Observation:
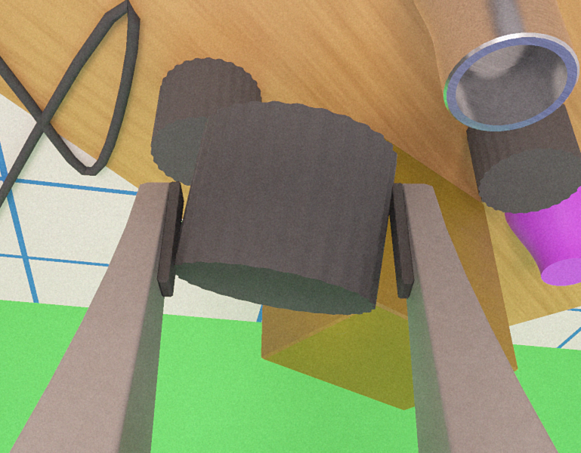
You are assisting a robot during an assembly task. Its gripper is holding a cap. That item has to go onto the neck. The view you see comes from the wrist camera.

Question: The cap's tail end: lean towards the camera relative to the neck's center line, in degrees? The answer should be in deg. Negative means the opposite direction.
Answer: -17
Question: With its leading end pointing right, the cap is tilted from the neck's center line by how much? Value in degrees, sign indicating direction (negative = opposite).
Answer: 14
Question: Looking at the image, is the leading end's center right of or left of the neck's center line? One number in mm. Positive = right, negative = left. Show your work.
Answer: Leading end at (300, 147), neck at (510, 87)
Gap along the axis ≈ 11.5 mm
Pushed straight on, it lands at (299, 90)
Its miss has a component of 209.5 px left
Scale that way ≈ 6.83 px/mm
Offset = 209.5 / 6.83 = 30.7 mm
So: -30.7
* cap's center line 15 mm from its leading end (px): (280, 249)
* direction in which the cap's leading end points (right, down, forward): [0.18, -0.94, 0.28]
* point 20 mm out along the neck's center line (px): (539, 192)
